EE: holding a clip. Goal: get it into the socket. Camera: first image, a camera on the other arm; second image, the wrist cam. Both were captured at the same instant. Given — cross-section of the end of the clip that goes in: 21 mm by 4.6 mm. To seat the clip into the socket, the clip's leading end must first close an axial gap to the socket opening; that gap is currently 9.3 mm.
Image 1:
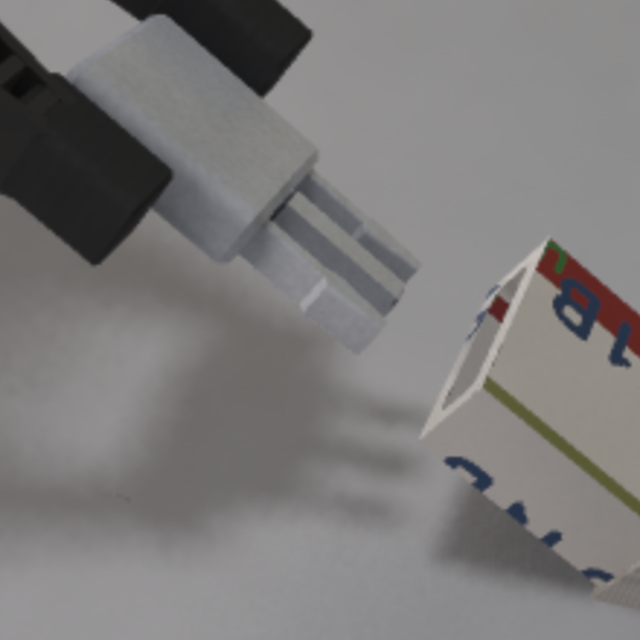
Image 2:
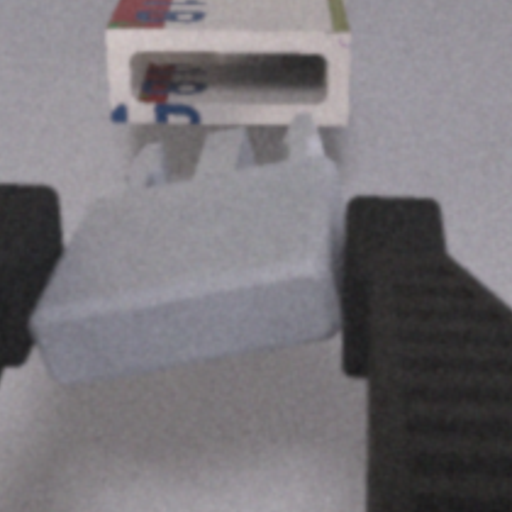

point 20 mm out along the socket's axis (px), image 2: [224, 136]
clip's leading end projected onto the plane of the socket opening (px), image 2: [234, 120]
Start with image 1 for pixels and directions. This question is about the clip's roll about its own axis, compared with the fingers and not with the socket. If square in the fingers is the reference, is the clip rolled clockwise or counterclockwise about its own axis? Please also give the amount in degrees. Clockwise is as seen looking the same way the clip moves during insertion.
14° counterclockwise
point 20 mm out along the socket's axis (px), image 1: [341, 215]
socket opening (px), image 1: [485, 335]
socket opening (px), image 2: [229, 78]
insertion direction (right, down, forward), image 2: [-0.07, -0.46, 0.89]
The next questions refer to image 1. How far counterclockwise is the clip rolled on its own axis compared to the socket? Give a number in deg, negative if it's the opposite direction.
14
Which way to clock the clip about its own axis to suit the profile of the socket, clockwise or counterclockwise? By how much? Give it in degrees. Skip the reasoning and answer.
14° clockwise
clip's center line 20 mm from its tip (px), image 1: [247, 184]
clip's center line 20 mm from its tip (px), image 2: [211, 225]
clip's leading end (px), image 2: [232, 147]
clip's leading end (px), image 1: [391, 308]
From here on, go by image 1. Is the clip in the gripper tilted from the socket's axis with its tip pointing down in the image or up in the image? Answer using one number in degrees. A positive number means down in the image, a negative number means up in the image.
1
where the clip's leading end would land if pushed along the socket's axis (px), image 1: [457, 362]
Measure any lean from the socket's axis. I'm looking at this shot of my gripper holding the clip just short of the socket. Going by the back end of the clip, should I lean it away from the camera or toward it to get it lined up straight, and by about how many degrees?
Toward the camera, 4°
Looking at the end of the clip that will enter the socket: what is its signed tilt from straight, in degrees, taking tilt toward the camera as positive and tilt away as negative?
4°
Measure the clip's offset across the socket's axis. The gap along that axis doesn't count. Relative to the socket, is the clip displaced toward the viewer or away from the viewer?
Away from the viewer
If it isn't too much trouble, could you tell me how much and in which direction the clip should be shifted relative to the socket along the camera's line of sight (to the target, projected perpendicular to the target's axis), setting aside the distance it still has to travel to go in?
3 mm toward the camera
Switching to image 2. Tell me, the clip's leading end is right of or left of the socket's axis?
right
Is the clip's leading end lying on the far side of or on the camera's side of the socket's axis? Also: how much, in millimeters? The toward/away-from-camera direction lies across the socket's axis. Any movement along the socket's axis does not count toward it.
5 mm to the far side
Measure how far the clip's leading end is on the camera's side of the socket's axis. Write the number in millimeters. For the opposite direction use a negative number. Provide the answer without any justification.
-5
